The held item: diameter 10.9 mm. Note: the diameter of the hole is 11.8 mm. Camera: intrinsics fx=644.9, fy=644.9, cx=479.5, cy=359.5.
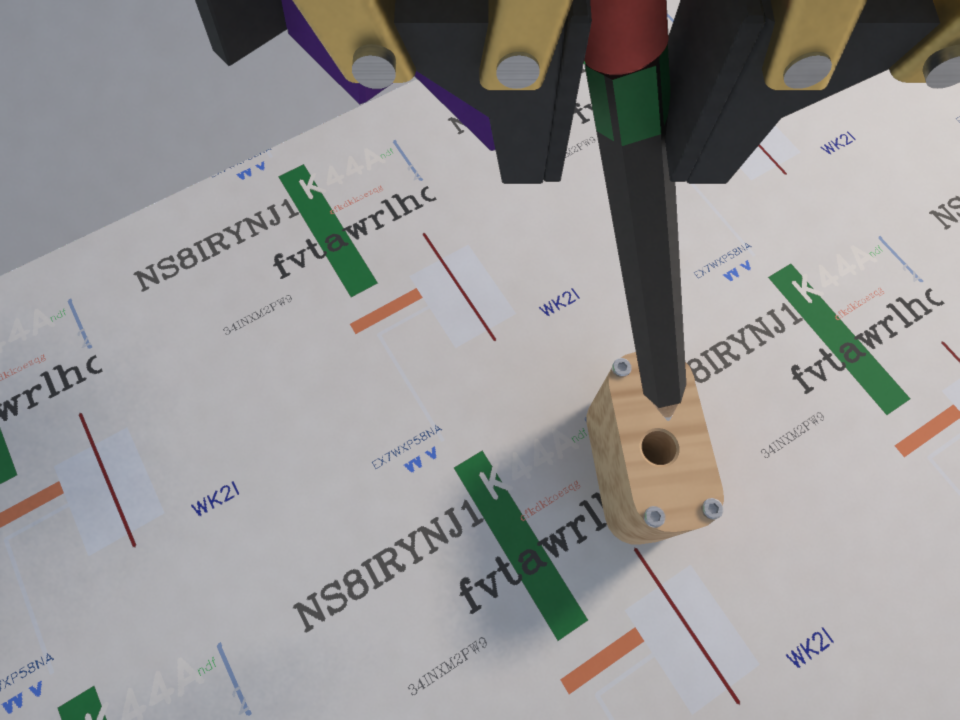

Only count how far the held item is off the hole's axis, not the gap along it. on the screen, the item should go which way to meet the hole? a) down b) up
b
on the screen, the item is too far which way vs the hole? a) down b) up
a
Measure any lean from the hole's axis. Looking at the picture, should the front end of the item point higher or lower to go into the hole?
higher
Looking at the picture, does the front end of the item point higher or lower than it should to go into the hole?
lower
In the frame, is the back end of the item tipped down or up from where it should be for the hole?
up
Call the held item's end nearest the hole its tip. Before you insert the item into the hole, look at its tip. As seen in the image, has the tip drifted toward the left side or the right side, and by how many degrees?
The right side, 17 degrees
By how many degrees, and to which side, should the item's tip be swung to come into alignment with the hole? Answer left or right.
17 degrees, left
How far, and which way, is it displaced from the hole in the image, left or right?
8.4 mm left
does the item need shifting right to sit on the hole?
yes
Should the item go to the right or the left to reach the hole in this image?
The right
